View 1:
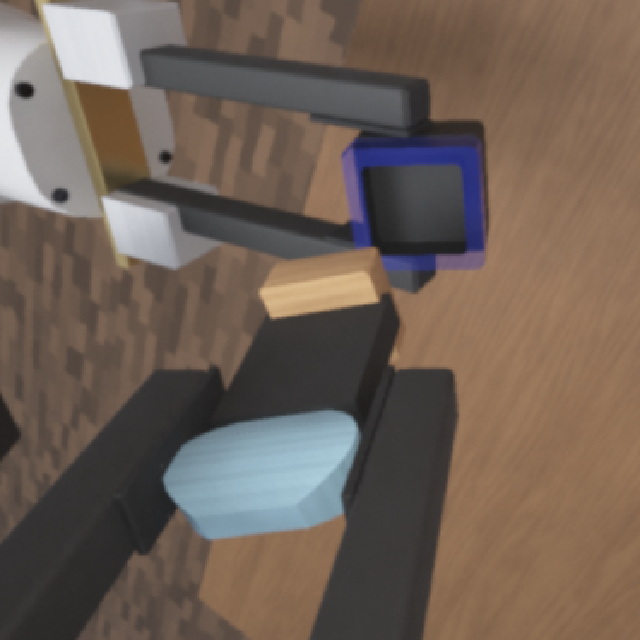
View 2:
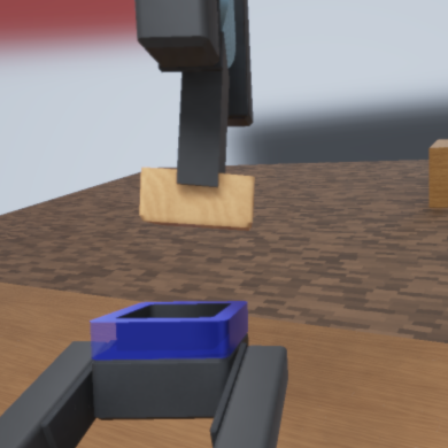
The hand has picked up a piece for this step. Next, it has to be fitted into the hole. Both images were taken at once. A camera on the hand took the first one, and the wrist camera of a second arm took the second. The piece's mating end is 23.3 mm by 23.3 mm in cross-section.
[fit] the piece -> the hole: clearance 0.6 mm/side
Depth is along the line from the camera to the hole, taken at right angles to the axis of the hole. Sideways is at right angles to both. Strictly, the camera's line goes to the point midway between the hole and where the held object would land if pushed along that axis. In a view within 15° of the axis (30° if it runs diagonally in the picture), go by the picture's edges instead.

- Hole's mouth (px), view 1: (415,212)
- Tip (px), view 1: (343,295)
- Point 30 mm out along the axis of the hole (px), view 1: (392,270)
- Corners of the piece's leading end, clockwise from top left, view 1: (278,262), (376,246), (404,326), (314,340)
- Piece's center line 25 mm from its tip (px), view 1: (313,370)
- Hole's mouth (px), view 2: (178,310)
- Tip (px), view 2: (202,226)
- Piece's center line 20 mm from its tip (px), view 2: (205,140)
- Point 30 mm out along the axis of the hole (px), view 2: (175,199)
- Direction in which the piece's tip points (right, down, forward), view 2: [-0.06, 1.00, 0.05]
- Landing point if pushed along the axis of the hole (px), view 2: (204,319)
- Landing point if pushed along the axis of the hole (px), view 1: (366,250)
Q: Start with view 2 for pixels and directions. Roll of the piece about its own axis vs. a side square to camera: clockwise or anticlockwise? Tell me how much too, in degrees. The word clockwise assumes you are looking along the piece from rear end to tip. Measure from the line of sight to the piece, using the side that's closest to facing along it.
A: 6 degrees clockwise
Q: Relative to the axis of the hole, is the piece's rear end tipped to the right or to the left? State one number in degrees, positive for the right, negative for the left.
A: +4
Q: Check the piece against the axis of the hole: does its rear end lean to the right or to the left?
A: Right
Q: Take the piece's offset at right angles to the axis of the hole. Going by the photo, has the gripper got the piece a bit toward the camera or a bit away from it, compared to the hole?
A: A bit toward the camera, 16.2 mm.
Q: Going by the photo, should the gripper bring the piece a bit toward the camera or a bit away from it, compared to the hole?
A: A bit away from the camera, 16.2 mm.
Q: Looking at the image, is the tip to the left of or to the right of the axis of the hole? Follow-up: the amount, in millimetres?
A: 6.3 mm right
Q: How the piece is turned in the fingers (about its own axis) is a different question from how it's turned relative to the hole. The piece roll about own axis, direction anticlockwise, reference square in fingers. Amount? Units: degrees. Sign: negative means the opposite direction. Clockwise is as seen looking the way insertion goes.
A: +9
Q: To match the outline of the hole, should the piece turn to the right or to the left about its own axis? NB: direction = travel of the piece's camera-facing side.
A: Left
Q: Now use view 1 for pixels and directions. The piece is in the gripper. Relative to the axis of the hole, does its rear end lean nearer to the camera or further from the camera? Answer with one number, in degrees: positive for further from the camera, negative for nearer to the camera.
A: +3
